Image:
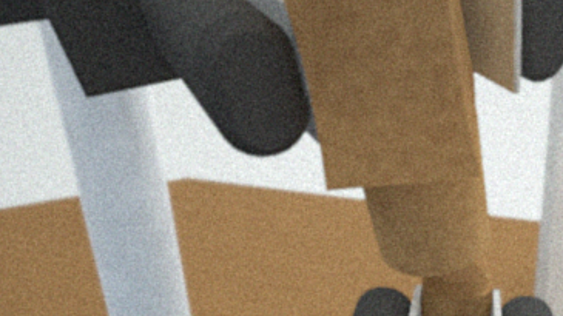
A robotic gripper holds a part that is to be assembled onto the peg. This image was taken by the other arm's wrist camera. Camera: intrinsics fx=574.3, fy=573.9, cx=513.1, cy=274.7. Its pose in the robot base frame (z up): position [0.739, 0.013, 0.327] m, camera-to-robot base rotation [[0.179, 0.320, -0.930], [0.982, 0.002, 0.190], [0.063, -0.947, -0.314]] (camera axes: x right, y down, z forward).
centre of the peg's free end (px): (459, 270)
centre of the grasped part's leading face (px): (435, 241)
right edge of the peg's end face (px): (483, 272)
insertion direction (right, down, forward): [-0.10, 0.87, 0.47]
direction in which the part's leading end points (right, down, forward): [0.06, 0.75, 0.66]
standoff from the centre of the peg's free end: 6 mm
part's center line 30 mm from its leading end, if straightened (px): (444, 39)
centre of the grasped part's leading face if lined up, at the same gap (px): (461, 236)
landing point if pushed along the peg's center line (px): (434, 275)
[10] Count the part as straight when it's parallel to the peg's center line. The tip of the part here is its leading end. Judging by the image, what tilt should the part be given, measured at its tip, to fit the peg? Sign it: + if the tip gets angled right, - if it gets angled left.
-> -10°
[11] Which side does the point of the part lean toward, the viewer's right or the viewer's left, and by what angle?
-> The viewer's right, 10°
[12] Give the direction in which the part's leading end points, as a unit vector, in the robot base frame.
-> [-0.36, 0.19, -0.91]
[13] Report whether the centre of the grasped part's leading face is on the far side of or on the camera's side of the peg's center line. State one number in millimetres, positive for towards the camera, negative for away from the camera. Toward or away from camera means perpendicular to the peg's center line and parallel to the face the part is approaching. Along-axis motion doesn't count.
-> 2
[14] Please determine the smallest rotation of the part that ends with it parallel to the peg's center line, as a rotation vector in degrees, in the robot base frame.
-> [-11, -11, 2]
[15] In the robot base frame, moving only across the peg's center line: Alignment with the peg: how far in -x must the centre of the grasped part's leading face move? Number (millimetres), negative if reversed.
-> 2
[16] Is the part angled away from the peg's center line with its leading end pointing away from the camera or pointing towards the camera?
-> away
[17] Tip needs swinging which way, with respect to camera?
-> Toward the camera.
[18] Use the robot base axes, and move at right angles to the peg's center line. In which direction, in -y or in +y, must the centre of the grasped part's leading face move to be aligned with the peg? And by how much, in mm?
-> +y, 4 mm
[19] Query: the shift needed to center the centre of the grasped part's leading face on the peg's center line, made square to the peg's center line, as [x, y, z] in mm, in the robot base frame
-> [-1.8, 4.2, 0.3]
